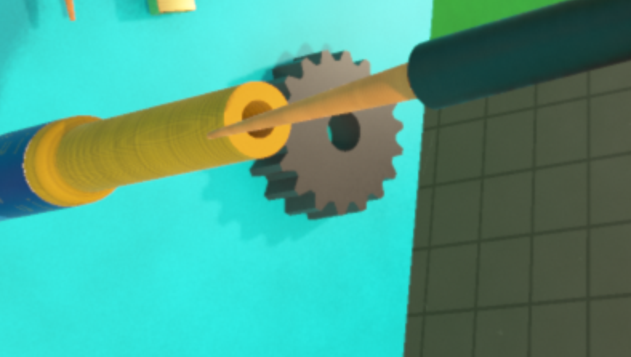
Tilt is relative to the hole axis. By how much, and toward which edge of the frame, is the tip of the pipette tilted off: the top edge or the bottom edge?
2° toward the bottom edge

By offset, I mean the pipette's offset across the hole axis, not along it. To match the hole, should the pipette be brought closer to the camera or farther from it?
Farther

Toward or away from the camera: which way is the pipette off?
Toward the camera

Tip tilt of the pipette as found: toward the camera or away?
As found, the tip is tilted 2° toward the camera.

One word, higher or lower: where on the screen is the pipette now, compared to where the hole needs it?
lower
